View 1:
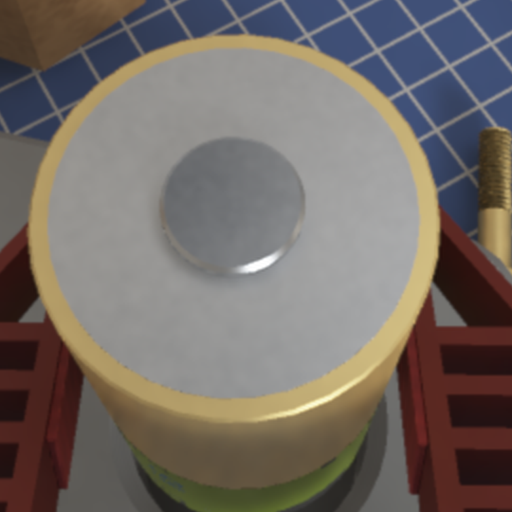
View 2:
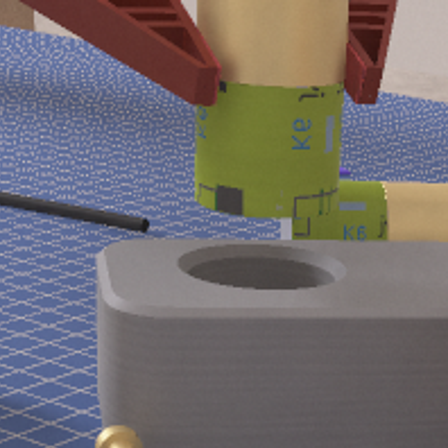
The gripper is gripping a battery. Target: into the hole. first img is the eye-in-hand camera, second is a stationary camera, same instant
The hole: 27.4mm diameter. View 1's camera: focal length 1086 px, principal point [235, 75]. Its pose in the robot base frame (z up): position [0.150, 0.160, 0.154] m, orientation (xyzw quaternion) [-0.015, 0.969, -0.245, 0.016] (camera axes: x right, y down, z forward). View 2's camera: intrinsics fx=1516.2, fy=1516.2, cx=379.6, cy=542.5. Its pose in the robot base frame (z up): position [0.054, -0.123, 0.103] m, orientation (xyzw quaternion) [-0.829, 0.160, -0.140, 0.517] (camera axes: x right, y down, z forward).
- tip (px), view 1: [245, 386]
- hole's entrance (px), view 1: [248, 415]
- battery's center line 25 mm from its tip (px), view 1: [240, 319]
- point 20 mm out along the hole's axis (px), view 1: [245, 373]
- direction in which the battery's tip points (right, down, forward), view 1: [0.02, 0.48, 0.88]
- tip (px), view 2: [266, 202]
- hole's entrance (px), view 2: [262, 265]
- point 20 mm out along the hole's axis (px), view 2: [266, 156]
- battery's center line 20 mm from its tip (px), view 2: [270, 89]
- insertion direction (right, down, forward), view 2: [-0.07, 0.90, 0.43]
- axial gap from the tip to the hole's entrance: 11.8 mm
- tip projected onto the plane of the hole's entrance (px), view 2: [264, 266]
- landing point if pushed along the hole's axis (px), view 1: [246, 410]
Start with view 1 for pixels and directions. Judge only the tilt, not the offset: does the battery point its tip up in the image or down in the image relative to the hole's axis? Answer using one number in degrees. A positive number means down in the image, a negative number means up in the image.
0
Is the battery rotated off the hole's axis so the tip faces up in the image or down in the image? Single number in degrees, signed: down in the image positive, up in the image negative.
0
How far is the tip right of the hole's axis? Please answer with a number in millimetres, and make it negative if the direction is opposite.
-0.1
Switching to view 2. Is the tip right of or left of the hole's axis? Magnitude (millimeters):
0.3 mm right
